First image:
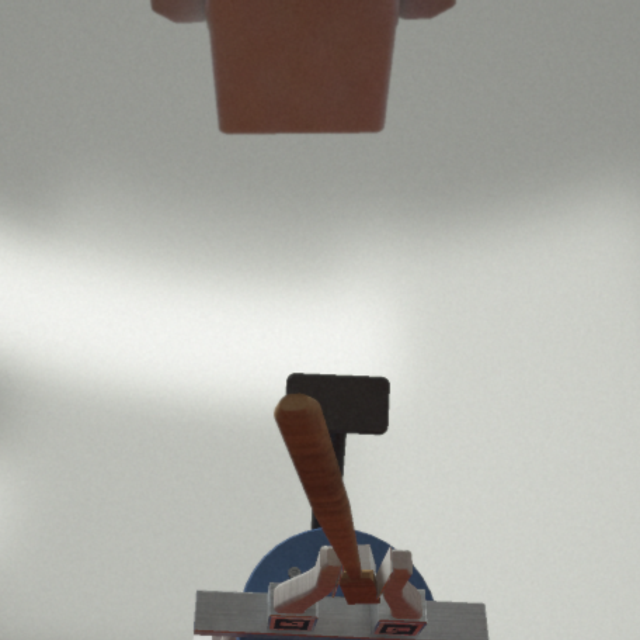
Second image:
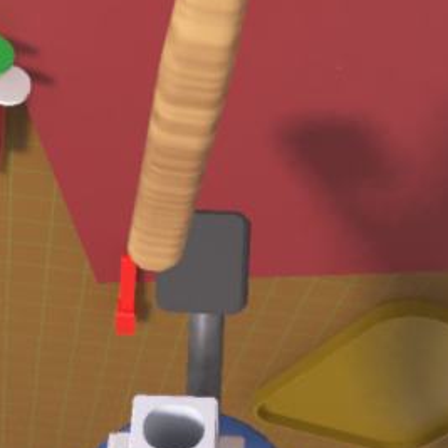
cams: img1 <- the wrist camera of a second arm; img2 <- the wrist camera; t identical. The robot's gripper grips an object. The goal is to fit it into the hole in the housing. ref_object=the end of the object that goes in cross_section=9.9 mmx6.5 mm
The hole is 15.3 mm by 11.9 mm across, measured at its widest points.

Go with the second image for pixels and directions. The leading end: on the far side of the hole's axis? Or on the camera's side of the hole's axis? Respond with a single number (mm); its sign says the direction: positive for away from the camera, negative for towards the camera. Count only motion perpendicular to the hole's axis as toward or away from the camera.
+5.5
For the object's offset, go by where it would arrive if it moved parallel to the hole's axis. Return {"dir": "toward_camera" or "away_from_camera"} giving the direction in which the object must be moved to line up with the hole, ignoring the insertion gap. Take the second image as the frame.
{"dir": "toward_camera"}
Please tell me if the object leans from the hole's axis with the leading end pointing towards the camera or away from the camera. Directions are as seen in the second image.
away
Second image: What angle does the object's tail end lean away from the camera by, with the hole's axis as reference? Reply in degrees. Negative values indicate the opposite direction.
-3
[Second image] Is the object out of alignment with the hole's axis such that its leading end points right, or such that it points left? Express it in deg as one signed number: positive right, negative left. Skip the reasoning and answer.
-10
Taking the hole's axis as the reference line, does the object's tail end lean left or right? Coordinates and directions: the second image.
right
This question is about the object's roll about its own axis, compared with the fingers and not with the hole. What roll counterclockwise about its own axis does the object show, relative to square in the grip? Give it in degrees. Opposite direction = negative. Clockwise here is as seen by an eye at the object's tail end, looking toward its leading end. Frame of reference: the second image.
0
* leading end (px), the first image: (293, 402)
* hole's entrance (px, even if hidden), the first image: (301, 89)
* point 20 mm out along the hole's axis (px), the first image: (300, 200)
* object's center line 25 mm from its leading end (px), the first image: (313, 456)
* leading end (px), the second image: (152, 261)
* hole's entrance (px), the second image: (173, 428)
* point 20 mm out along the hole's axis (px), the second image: (169, 395)
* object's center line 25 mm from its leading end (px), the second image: (169, 186)
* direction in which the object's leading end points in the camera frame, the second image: [-0.20, 0.47, 0.86]
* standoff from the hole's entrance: 70.5 mm
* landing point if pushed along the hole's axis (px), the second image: (171, 407)
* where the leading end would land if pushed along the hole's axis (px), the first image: (293, 117)
